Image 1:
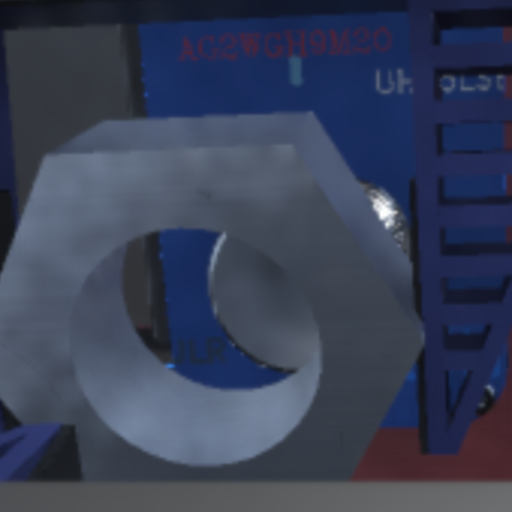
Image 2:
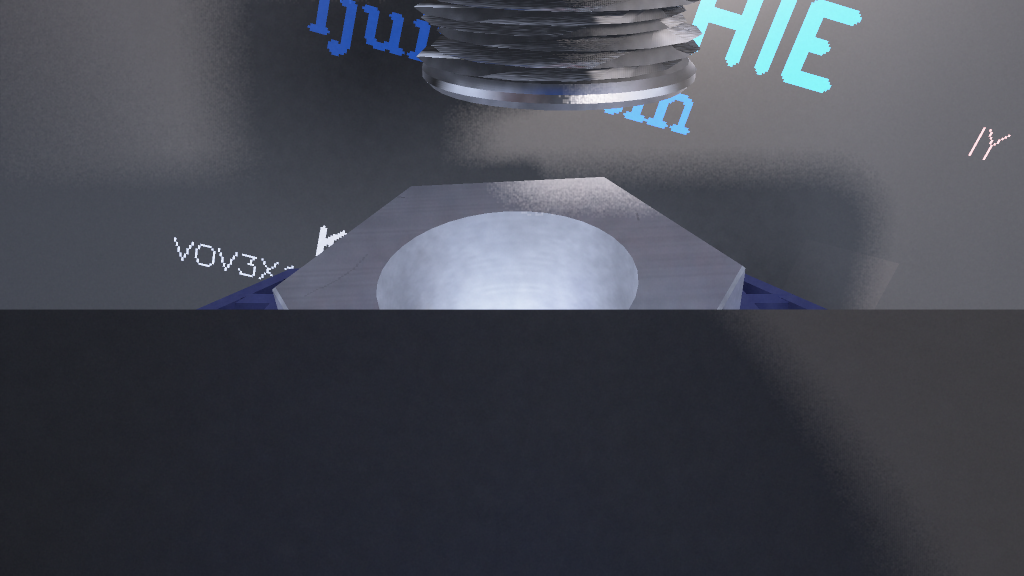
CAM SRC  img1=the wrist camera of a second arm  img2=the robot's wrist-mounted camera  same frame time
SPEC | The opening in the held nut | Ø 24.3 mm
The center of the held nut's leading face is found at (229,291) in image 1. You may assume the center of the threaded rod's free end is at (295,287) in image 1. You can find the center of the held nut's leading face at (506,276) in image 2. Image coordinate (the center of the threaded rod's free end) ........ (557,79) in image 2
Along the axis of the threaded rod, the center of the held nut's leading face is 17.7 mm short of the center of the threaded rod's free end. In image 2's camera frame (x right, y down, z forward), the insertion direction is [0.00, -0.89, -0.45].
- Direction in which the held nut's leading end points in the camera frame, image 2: [-0.05, -0.81, -0.58]

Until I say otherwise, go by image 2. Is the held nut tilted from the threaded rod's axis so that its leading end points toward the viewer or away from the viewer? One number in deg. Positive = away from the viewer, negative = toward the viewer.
-9

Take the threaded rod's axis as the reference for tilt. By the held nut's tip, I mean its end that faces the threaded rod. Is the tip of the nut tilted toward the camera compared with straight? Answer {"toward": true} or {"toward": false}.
{"toward": true}

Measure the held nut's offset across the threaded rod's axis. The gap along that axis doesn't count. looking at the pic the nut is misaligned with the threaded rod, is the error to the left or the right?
to the left

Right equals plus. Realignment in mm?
4.3 mm
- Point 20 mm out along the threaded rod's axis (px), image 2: (552,287)
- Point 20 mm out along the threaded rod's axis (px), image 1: (265,312)
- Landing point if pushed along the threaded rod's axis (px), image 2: (506,84)
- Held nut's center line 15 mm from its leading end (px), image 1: (205,334)

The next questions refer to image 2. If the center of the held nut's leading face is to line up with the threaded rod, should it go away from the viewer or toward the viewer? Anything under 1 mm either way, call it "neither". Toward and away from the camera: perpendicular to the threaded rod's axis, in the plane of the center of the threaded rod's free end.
Away

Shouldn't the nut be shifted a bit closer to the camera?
No
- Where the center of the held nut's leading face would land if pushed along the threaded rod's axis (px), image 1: (260,271)

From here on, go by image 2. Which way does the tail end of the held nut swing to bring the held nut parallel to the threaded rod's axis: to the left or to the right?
Left

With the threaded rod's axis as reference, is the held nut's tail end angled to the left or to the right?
Right

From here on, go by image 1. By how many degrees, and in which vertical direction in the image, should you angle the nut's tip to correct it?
9° down

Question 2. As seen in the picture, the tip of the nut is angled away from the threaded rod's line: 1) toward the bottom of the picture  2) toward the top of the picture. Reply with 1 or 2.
2
